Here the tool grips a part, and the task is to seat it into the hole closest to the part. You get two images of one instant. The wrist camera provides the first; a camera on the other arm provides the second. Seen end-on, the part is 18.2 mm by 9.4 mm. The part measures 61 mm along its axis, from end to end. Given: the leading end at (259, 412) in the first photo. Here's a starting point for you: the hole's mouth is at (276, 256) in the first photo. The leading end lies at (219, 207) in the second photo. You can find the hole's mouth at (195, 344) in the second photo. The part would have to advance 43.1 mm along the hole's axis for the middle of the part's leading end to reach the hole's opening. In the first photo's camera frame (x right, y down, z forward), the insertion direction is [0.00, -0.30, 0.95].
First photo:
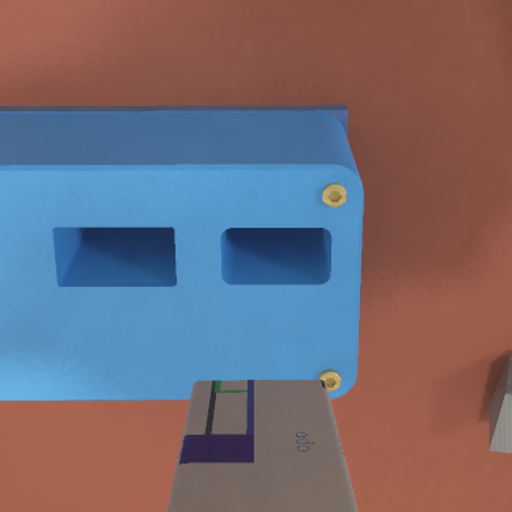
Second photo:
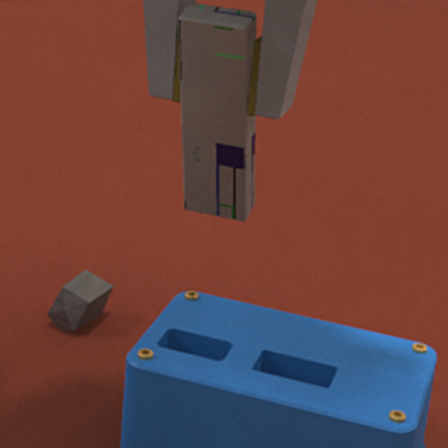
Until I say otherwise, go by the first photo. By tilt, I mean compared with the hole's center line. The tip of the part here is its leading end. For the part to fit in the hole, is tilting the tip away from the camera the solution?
No

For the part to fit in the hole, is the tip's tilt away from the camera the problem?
Yes

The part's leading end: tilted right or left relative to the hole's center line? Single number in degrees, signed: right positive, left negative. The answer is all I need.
-1

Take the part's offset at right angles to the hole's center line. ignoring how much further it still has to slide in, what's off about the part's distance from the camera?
it's too far

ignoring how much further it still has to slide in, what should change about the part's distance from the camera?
make it closer
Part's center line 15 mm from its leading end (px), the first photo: (260, 462)
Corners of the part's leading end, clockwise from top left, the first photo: (197, 383), (321, 382), (321, 440), (198, 441)
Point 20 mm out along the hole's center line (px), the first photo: (278, 311)
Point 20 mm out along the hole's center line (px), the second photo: (200, 282)
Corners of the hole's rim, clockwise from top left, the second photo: (169, 327), (235, 343), (222, 362), (154, 345)
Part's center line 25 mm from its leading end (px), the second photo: (218, 132)
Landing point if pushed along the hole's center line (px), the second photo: (207, 343)
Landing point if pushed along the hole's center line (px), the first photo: (260, 266)

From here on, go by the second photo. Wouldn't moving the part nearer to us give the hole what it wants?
Yes

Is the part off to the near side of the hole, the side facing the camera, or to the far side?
far

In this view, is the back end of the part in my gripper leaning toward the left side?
Yes
